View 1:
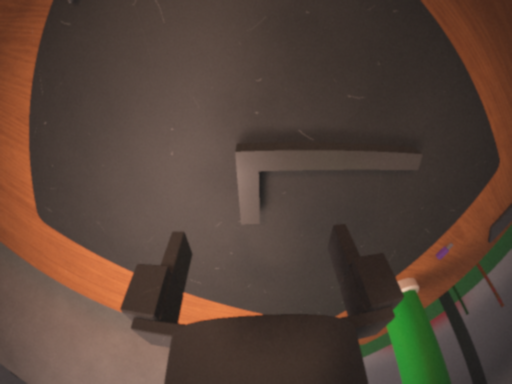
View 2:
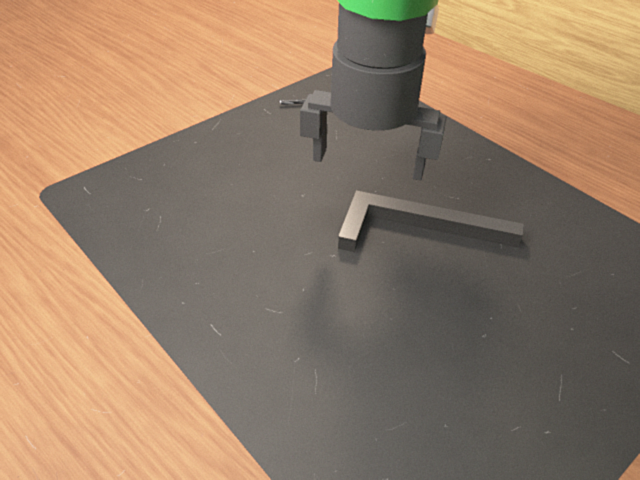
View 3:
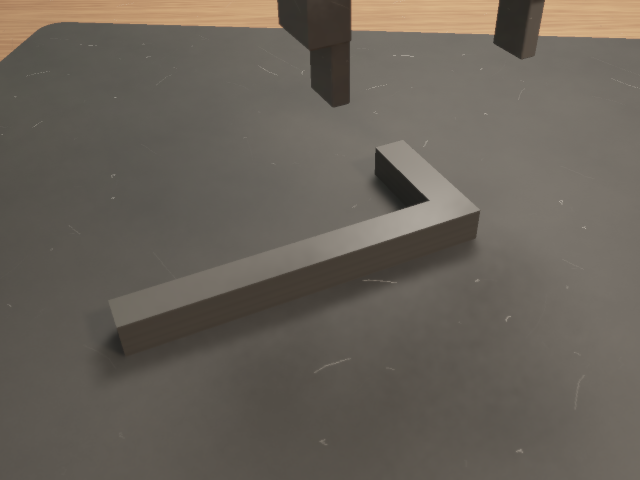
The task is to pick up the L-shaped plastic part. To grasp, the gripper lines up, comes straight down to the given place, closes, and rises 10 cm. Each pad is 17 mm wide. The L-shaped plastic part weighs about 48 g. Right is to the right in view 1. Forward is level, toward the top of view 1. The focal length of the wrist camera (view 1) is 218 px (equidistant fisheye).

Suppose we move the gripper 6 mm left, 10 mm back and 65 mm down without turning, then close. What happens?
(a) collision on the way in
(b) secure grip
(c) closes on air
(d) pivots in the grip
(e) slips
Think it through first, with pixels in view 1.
Open fingertips: (201, 192) and (298, 188)
Their height above the table: 7 mm
Way in: clear.
The fingers overlap it by 9 mm from their tips.
Width at the pads: 15 mm
Once gripped, the pads press on it head-on.
Weight: about 48 g
Center of mass: (317, 165), 58 mm horizontally from the middle of where it's gripped
The pads can hold that.
Answer: b
